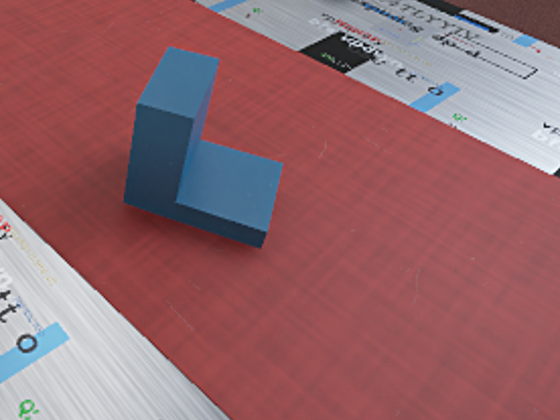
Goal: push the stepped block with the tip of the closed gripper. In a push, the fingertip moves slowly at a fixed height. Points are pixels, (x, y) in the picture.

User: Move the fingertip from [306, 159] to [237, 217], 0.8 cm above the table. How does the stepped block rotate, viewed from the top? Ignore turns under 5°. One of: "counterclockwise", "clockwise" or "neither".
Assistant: clockwise
